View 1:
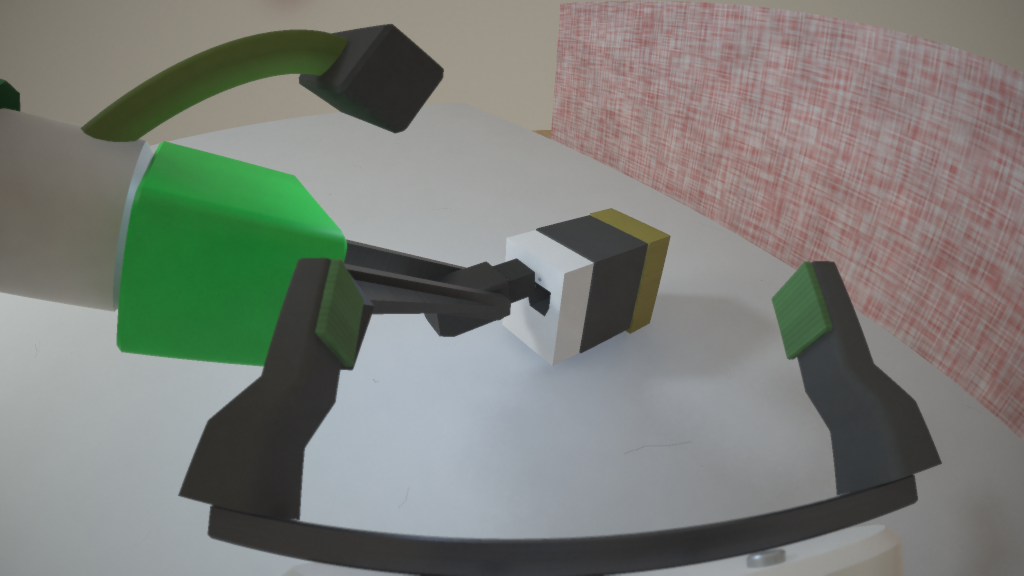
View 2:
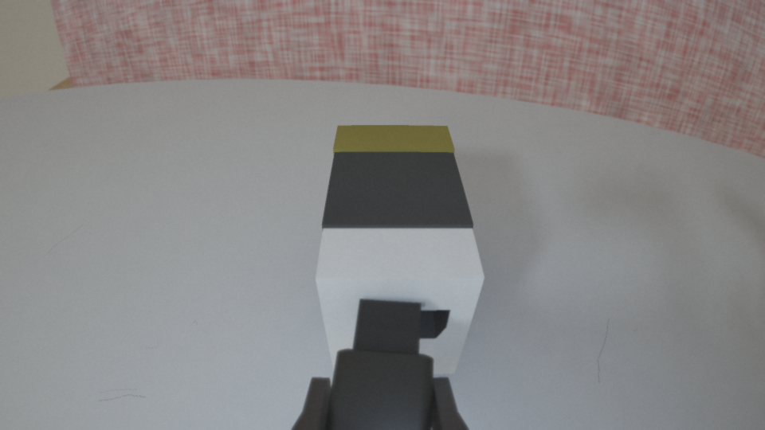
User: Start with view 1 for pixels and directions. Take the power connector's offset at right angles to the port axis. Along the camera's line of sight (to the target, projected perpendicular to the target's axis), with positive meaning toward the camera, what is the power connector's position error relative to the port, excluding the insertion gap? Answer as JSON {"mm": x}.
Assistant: {"mm": -1.8}

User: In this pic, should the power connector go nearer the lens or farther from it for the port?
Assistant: Nearer

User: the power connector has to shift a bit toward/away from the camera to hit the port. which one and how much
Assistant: toward, 1.8 mm

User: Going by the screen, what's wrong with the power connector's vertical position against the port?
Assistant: It's high

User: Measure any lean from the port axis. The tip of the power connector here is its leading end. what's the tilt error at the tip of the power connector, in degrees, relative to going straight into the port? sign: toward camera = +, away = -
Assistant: +7°

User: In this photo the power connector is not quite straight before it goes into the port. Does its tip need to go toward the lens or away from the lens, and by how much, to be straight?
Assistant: Away from the lens, 7°

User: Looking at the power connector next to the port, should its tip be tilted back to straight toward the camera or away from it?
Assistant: Its tip should be tilted back away from the camera.
